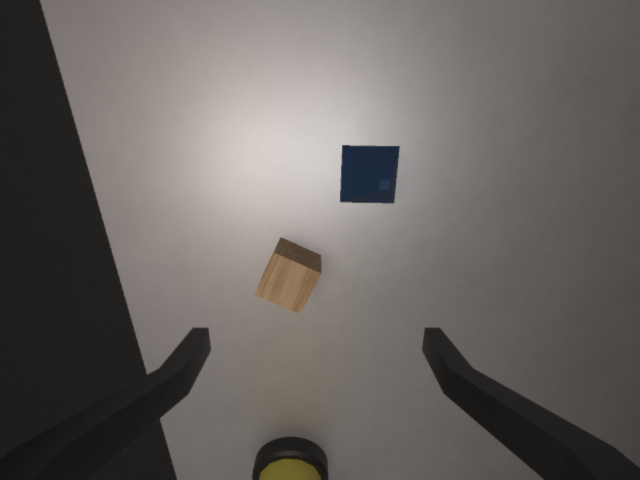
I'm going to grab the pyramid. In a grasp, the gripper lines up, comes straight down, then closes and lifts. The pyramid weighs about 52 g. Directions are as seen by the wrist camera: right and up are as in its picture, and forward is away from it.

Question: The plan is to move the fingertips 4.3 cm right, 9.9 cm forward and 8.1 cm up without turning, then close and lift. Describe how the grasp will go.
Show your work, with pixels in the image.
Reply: Open fingertips: [320, 181] and [434, 182]
Their height above the table: 4.4 cm
Way in: clear.
The fingers overlap it by 1.9 cm from their tips.
Width at the pads: 1.9 cm
Once gripped, the pads press on it about 20° from head-on.
Weight: about 52 g
Center of mass: [372, 177], 0.1 cm horizontally from the middle of where it's gripped
The pads can hold that.
Answer: It's held firmly, and lifts cleanly.
